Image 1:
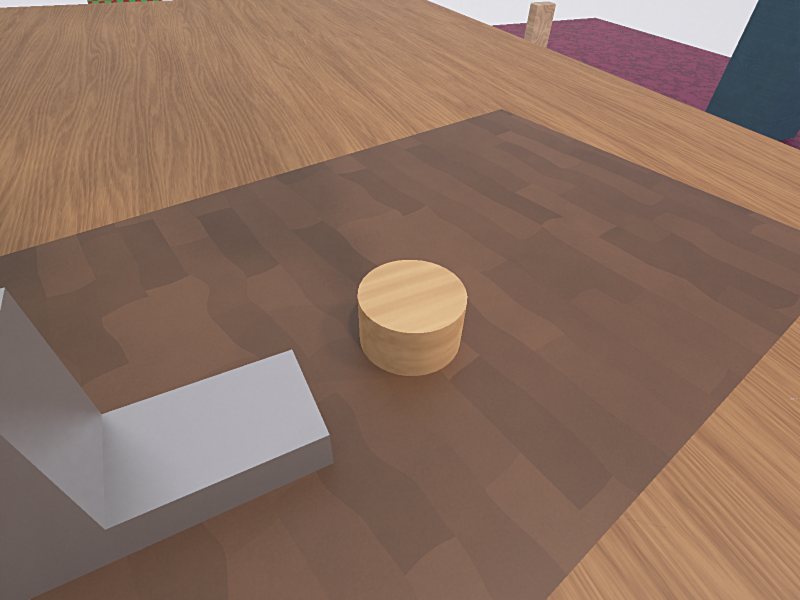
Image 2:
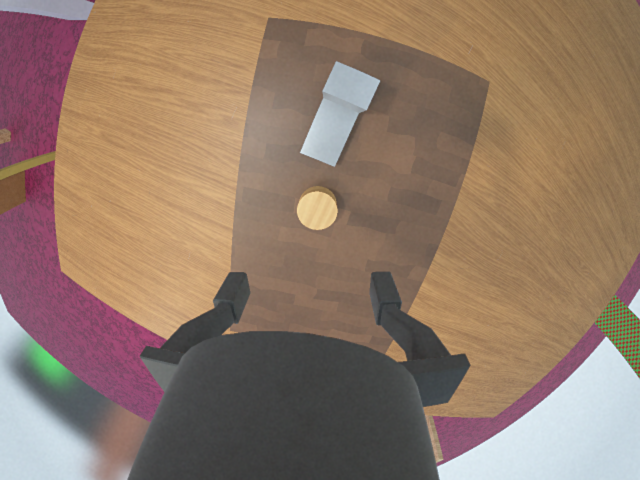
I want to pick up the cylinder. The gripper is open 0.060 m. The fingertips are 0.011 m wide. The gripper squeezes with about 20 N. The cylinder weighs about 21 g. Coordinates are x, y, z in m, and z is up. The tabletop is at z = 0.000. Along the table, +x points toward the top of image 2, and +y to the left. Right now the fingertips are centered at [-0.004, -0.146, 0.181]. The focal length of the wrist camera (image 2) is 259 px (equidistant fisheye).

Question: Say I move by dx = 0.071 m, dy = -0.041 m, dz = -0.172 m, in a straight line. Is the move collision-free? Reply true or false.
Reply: false

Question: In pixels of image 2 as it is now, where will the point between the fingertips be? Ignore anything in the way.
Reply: [358, 128]

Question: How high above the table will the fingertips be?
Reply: 0.009 m

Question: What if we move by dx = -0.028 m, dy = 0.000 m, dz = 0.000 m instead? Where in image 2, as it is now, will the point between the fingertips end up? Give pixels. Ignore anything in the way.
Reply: [309, 325]

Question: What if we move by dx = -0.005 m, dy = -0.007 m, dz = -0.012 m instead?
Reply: [323, 280]

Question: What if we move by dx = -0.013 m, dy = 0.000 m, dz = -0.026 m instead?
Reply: [311, 276]

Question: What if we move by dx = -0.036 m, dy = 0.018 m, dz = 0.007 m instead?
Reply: [277, 343]

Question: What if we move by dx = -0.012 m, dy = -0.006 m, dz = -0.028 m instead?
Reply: [322, 273]

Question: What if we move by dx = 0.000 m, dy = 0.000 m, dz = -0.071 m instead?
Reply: [314, 227]

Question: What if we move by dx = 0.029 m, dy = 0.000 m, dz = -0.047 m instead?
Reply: [312, 199]

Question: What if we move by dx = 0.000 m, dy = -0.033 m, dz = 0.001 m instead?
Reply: [376, 285]
